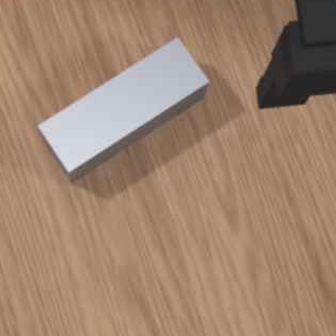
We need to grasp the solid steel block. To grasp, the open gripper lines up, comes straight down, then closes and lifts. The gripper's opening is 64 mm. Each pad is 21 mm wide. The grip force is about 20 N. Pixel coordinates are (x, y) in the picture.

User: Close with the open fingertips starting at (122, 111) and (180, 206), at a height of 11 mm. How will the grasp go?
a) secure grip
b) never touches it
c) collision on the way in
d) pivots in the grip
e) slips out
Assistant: c
